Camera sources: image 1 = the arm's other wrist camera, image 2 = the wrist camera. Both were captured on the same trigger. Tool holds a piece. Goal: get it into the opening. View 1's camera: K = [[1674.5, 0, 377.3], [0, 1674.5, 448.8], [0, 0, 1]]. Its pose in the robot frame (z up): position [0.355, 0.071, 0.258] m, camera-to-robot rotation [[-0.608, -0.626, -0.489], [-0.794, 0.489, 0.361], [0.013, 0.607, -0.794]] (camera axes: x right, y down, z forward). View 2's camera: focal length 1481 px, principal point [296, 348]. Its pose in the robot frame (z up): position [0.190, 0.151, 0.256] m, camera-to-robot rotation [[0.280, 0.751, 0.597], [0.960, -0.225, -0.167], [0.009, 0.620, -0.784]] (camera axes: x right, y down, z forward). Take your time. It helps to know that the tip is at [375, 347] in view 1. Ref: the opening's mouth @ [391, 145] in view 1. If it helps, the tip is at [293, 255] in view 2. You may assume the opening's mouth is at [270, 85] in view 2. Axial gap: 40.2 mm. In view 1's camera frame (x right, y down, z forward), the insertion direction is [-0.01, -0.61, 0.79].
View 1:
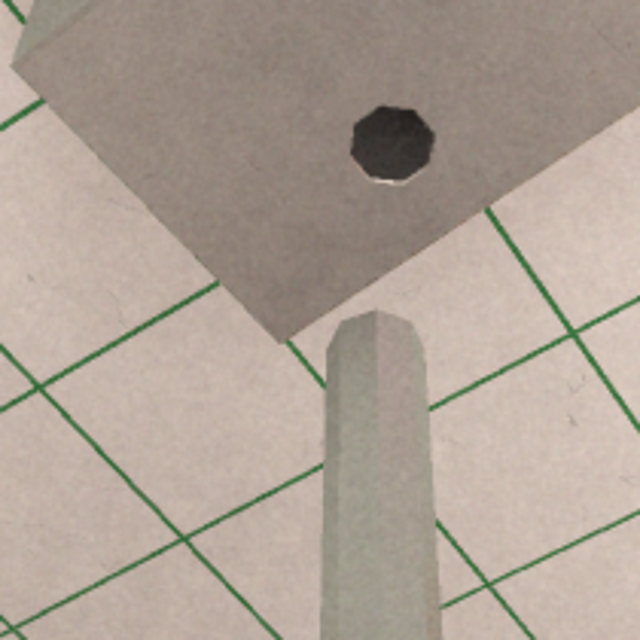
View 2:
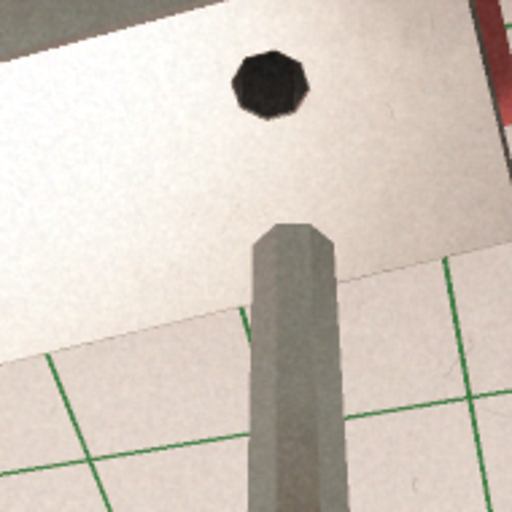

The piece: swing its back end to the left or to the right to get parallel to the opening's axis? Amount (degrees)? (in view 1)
0.0°
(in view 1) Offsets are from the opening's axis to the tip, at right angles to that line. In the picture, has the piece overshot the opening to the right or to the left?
It has overshot to the left.
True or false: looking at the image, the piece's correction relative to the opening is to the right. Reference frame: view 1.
True
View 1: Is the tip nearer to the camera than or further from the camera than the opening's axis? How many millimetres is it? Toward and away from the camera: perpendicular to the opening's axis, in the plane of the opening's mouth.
further, 1.4 mm
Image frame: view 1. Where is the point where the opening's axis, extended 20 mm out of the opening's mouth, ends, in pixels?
[395, 231]
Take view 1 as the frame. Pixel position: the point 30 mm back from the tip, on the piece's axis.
[379, 548]
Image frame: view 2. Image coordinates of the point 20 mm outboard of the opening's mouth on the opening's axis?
[269, 164]
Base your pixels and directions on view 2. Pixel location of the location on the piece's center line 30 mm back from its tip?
[296, 432]
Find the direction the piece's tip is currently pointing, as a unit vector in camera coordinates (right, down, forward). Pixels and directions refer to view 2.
[-0.01, -0.61, 0.79]
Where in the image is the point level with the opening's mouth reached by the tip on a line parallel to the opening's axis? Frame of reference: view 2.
[291, 82]
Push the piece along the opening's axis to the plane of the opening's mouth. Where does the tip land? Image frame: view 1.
[371, 157]
